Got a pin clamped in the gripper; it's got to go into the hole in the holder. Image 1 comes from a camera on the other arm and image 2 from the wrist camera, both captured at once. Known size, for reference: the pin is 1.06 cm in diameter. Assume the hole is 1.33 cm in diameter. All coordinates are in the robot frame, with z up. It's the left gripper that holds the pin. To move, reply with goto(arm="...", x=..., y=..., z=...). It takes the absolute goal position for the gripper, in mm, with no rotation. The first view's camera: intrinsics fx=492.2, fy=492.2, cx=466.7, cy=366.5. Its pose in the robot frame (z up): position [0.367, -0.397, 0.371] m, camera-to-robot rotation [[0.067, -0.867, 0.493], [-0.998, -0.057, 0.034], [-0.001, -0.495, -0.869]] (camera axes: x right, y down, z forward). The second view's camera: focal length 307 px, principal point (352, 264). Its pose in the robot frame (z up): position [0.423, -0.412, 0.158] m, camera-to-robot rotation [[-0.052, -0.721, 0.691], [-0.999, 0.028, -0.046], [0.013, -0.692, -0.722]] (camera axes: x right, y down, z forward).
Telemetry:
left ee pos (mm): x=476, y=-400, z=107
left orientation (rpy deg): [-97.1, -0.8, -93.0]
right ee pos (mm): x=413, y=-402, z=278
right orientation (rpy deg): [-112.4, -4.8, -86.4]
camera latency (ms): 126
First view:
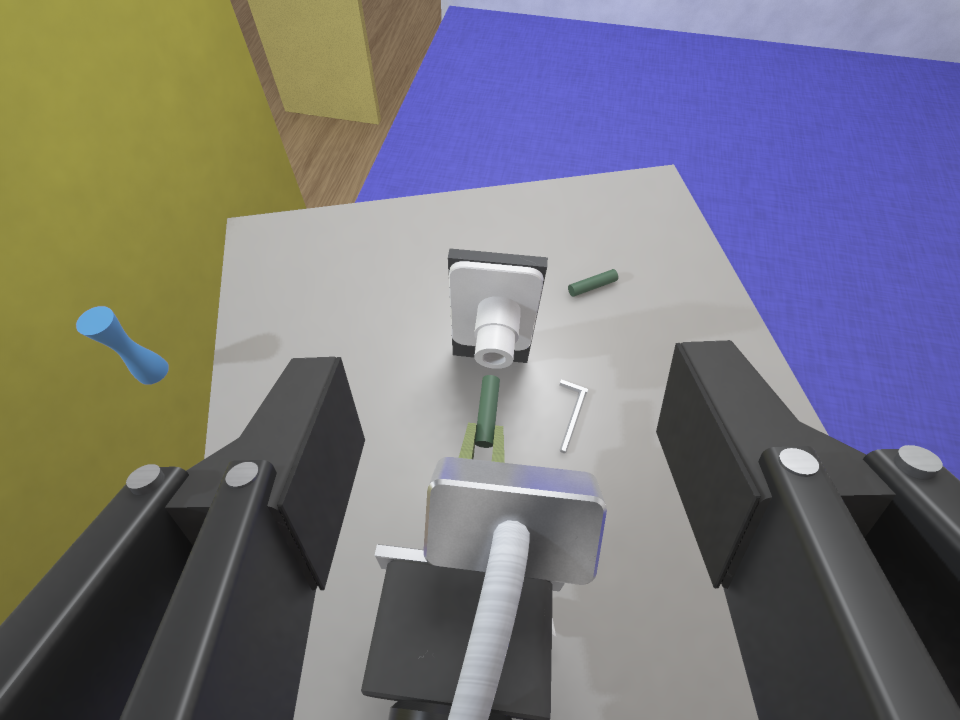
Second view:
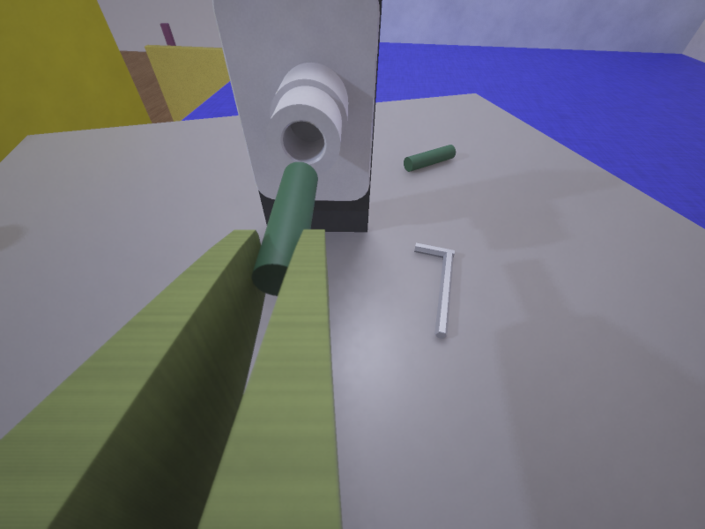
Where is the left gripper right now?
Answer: x=476, y=-400, z=107
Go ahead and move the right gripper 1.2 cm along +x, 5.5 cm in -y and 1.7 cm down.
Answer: goto(arm="right", x=425, y=-457, z=261)
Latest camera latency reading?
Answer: 126 ms
